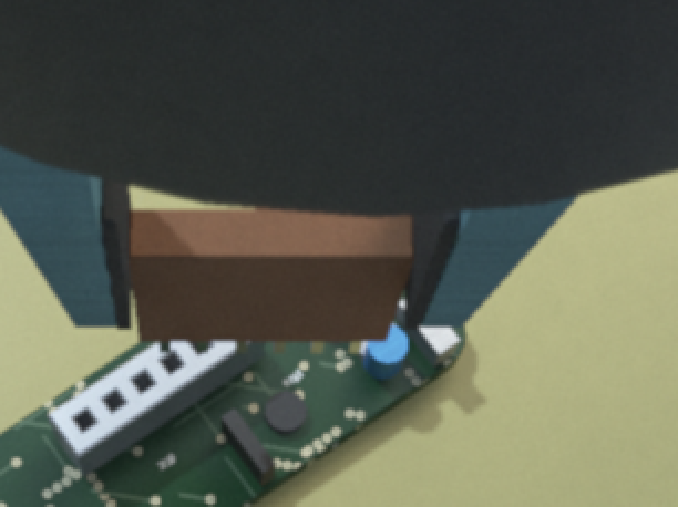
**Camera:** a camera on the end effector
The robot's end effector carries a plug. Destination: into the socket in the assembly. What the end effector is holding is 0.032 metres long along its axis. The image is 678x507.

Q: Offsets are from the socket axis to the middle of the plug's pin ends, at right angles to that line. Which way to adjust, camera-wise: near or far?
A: Far.

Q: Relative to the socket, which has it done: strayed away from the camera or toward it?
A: toward

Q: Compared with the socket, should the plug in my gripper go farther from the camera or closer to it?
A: It should go farther from the camera.

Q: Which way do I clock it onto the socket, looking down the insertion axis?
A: Counterclockwise

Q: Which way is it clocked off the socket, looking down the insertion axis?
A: Clockwise

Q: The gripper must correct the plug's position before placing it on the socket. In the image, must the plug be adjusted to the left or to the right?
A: To the left

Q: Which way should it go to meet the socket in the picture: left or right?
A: Left

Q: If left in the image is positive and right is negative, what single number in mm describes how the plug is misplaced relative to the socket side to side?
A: -14.3 mm
